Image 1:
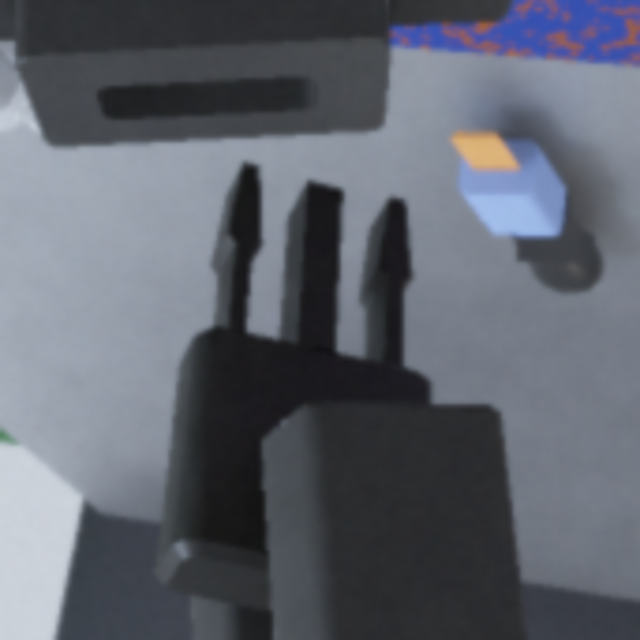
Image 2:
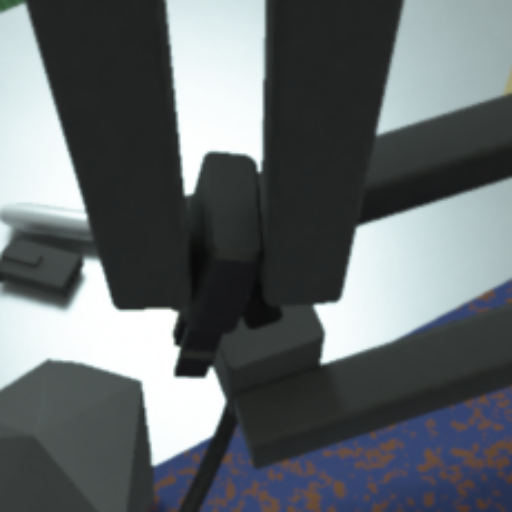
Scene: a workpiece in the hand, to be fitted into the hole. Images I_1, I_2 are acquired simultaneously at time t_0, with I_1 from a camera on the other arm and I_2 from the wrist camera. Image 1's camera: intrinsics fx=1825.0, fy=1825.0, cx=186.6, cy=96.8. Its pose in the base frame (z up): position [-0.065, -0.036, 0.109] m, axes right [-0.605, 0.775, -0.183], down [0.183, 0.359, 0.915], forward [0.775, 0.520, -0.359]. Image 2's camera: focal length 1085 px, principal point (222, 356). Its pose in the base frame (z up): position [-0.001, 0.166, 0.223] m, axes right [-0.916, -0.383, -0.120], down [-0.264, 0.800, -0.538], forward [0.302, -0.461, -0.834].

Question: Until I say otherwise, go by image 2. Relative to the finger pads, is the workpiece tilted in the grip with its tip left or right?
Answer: Left

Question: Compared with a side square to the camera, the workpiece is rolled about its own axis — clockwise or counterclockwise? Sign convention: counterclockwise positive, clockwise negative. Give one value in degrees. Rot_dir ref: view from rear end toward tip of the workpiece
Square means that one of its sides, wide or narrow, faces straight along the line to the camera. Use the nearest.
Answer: +17

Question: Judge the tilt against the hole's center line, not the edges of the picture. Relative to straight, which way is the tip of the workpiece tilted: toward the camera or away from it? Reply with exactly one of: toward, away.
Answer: toward

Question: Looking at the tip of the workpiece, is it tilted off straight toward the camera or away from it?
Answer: Toward

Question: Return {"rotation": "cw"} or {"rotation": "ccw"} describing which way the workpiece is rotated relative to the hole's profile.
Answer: {"rotation": "cw"}

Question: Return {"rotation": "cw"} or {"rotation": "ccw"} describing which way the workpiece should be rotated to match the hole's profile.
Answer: {"rotation": "ccw"}

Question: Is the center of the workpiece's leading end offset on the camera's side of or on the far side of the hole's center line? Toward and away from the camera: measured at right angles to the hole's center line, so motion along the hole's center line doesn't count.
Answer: Camera's side

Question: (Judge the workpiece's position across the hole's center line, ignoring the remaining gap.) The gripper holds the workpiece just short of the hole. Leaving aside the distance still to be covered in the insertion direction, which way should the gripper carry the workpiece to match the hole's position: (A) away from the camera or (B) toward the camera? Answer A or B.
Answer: A

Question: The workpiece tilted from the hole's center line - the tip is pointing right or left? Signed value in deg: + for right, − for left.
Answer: -14

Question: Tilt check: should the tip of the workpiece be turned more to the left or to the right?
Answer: right

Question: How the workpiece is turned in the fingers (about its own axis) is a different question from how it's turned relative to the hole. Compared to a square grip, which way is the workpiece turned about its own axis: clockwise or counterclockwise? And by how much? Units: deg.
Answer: 1 deg counterclockwise

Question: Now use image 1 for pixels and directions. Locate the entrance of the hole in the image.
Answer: (208, 98)

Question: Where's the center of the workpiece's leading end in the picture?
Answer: (315, 199)

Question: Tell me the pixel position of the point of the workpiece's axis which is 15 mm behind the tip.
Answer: (308, 328)

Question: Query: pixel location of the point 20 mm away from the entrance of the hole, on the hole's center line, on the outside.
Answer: (215, 308)

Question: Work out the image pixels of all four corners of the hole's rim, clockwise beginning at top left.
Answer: (94, 87), (317, 75), (317, 109), (104, 120)

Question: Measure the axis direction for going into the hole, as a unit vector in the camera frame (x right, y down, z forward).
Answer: [-0.03, -0.92, 0.40]

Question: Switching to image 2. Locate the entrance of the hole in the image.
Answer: (248, 282)

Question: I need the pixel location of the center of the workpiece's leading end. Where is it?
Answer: (188, 341)

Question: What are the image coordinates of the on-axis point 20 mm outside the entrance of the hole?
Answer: (248, 235)

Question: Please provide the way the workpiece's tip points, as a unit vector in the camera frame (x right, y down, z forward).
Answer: [-0.20, 0.53, 0.82]

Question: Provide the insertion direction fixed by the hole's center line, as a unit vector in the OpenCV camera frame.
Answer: [0.03, 0.37, 0.93]

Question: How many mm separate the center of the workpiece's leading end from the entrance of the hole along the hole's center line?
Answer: 4.4 mm

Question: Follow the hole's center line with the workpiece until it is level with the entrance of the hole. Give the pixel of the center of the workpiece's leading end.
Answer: (189, 350)

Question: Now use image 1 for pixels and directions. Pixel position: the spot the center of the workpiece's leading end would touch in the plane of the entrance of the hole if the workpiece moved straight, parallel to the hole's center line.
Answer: (313, 157)
